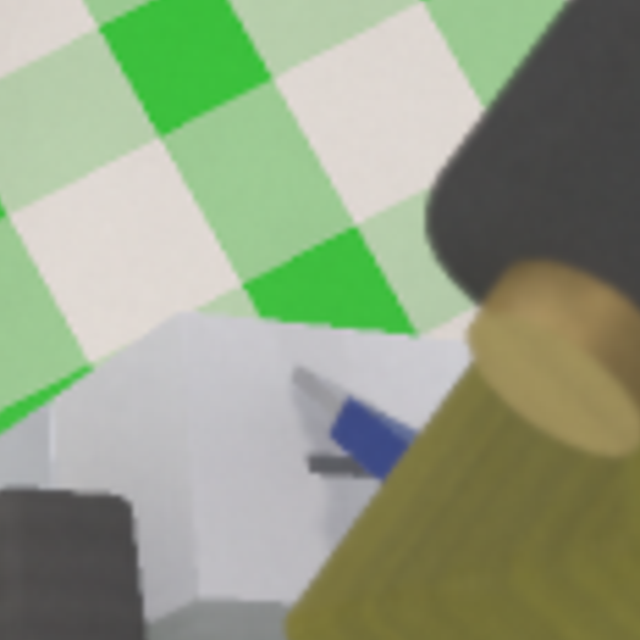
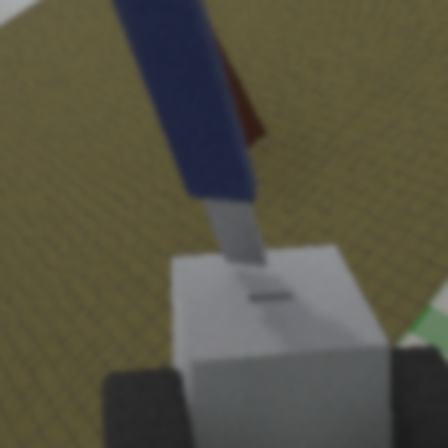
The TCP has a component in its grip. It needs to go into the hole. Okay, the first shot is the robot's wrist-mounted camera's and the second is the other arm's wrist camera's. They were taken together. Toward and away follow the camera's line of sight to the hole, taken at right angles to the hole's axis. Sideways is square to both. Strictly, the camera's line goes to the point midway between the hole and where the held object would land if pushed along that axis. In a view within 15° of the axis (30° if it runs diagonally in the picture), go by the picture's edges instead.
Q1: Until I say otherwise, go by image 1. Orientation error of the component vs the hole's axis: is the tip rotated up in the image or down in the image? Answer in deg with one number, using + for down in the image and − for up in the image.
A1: -17
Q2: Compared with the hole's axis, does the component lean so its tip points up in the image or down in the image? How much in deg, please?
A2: Up, 17°
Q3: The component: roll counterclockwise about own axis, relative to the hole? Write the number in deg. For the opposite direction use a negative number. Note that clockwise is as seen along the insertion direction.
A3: -22
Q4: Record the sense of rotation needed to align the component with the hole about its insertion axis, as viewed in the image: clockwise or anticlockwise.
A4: anticlockwise
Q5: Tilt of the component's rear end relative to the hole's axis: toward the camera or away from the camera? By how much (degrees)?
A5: Toward, 29°
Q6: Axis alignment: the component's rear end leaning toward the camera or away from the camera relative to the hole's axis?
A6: Toward
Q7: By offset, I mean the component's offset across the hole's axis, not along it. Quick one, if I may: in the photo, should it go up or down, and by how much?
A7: Down, 3.7 mm
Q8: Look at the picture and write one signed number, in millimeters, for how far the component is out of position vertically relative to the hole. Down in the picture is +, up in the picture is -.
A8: -3.7 mm
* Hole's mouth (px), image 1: (345, 466)
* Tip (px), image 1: (328, 389)
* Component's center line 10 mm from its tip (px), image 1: (377, 429)
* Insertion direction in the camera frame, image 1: [-0.44, 0.19, 0.88]
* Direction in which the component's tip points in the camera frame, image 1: [-0.16, -0.31, 0.93]
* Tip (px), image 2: (246, 260)
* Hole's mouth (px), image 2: (270, 297)
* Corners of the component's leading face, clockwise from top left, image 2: (227, 254), (267, 258), (267, 267), (226, 262)
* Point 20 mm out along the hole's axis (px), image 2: (267, 95)
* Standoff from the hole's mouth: 0.16 cm
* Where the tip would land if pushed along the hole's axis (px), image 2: (247, 276)
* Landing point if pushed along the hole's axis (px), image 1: (312, 398)
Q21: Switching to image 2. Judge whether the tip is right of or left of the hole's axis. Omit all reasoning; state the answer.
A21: Left
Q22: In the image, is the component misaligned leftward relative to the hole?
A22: Yes
